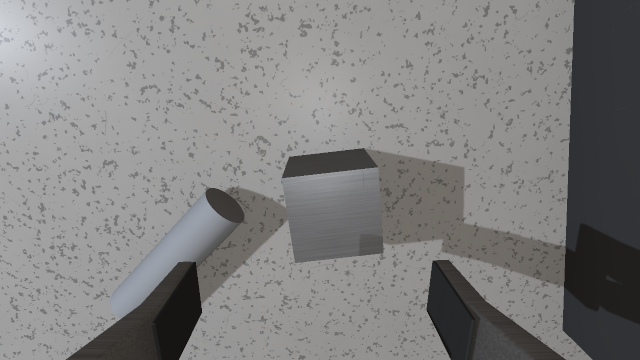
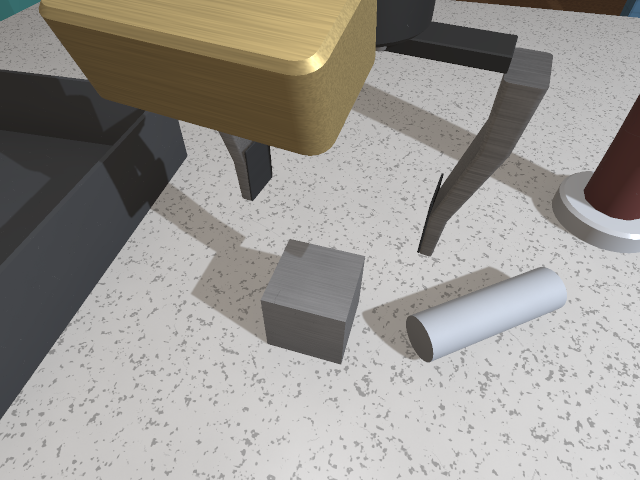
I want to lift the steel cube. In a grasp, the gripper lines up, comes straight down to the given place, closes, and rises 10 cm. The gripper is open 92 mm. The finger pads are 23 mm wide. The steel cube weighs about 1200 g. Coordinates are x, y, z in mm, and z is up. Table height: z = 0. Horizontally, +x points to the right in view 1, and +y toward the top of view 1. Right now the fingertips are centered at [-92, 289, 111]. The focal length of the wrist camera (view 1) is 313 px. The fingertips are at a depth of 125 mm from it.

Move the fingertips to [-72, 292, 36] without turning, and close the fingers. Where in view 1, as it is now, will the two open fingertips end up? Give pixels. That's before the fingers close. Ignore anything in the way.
[272, 208] and [418, 208]

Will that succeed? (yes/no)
yes

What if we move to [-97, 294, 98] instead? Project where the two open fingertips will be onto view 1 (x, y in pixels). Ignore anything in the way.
[195, 259] and [407, 258]
